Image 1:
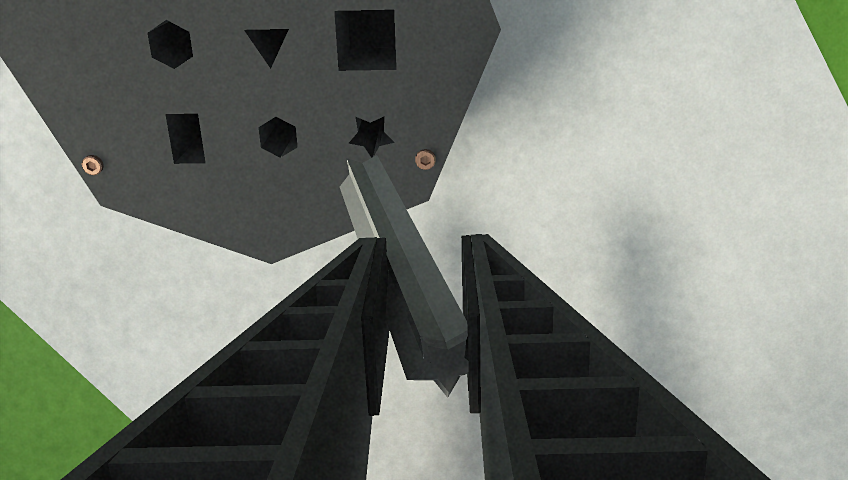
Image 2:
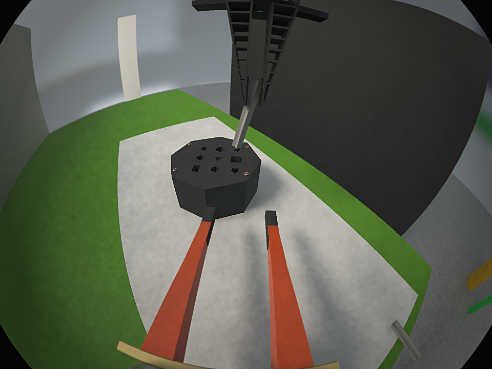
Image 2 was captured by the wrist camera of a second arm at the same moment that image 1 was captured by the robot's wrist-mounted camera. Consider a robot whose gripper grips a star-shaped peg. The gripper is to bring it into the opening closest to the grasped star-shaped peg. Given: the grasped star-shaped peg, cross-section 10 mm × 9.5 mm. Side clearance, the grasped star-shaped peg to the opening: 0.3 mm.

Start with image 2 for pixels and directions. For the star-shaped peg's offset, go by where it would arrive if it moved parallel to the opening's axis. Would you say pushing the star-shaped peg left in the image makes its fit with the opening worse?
No

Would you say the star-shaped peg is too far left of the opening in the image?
No

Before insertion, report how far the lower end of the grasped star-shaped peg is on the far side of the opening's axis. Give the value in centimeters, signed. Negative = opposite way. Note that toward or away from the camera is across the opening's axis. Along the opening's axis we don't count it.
0.1

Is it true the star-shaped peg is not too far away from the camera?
No

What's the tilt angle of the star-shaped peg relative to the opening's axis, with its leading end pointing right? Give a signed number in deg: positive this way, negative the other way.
-13

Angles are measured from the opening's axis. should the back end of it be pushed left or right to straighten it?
left

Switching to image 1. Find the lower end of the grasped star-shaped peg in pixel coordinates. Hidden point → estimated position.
(362, 175)

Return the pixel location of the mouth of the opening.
(371, 135)

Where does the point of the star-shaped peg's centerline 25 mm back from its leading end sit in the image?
(383, 221)

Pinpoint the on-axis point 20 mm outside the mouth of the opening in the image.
(363, 163)

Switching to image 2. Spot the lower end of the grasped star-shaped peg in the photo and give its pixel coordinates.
(236, 146)

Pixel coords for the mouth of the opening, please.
(234, 170)

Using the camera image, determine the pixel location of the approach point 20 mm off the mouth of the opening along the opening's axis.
(235, 155)

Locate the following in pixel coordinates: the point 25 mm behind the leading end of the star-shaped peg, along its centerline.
(243, 124)

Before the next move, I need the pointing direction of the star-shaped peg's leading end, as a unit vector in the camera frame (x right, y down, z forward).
[-0.29, 0.72, 0.63]

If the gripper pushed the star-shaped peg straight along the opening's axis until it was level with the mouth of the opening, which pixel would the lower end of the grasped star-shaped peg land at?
(235, 169)

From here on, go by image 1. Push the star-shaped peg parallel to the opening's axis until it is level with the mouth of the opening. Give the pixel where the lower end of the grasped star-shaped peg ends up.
(373, 131)

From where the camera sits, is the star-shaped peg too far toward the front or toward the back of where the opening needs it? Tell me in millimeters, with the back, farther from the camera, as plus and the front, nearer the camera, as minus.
-1 mm

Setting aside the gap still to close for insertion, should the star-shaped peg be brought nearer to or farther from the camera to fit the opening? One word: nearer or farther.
farther
